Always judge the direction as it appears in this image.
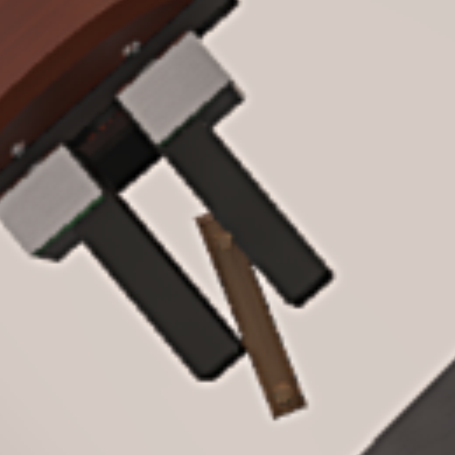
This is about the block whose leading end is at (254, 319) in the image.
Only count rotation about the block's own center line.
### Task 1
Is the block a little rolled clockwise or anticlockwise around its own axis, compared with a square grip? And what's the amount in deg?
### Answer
Clockwise, 19°

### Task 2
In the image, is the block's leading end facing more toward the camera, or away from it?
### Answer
Toward

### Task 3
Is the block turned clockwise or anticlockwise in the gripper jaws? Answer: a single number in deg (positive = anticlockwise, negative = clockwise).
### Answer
-19
